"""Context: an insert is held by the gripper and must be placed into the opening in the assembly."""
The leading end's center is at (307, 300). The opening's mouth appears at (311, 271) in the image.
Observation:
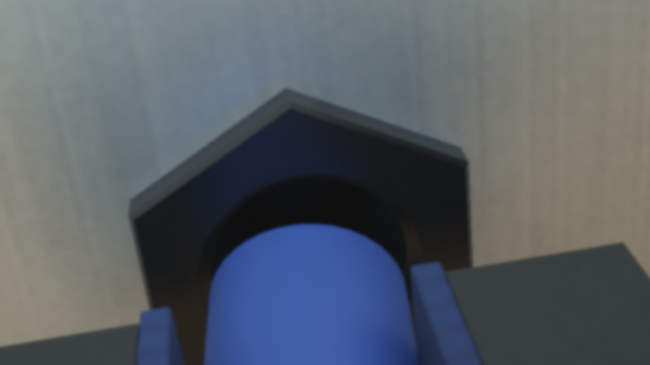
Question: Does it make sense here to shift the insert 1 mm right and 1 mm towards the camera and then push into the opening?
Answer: Not yet. Tilt the insert's tail end 6° right and 4° towards the camera, pivoting on its leading end. Then make that move, and slide it straight in.
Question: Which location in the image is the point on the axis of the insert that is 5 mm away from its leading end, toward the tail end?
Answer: (310, 347)
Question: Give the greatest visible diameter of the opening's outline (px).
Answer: 200 px
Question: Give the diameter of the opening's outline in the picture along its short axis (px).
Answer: 161 px
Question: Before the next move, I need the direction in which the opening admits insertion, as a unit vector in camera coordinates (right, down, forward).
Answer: [-0.10, -0.37, 0.92]
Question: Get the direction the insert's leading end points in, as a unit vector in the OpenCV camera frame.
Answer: [-0.01, -0.45, 0.89]
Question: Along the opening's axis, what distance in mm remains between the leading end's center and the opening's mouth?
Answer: 3 mm
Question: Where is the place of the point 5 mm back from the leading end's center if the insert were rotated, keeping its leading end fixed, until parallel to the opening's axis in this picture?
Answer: (316, 342)
